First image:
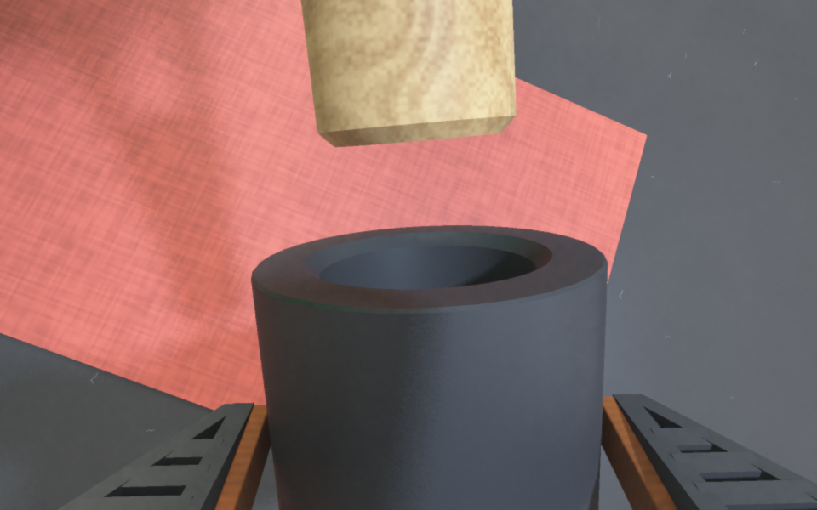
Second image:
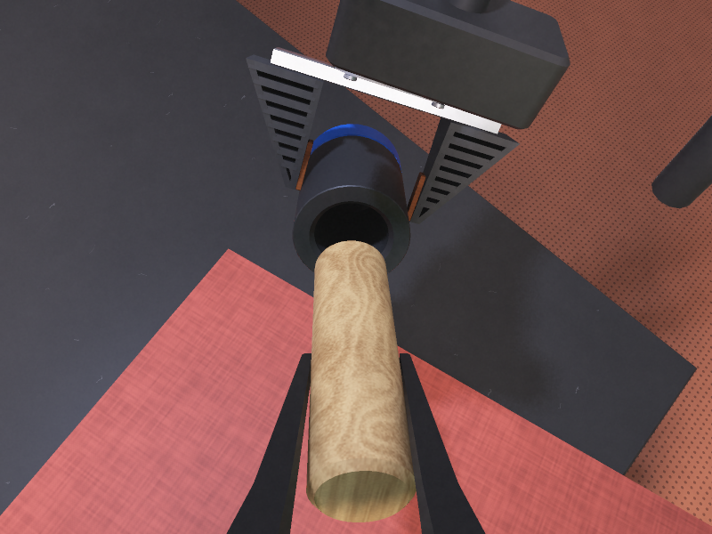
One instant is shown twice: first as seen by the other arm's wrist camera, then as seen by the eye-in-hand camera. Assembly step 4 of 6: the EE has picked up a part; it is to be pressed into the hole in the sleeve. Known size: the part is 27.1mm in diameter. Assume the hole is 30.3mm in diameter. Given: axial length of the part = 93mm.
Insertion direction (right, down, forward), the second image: [0.00, -0.60, 0.80]
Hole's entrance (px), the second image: [351, 238]
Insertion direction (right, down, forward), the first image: [0.05, 0.97, 0.22]
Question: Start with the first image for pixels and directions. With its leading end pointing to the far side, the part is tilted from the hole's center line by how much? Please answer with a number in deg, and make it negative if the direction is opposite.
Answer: 0.7
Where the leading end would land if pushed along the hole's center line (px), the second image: [350, 243]
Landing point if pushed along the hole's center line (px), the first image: [422, 250]
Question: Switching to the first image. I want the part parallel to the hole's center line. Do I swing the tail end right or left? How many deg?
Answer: Right, 2.1 deg
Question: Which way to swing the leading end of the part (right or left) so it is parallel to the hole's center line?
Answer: Left
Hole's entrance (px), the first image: [426, 253]
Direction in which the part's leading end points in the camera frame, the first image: [0.09, 0.97, 0.23]
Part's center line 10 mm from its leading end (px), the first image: [411, 63]
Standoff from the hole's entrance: 15.8 mm
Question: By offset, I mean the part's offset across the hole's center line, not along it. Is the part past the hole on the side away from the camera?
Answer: Yes
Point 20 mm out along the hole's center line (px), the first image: [420, 106]
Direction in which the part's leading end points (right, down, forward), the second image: [-0.04, -0.60, 0.80]
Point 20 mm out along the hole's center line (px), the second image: [351, 268]
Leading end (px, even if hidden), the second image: [350, 267]
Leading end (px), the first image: [417, 139]
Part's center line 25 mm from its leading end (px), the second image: [352, 310]
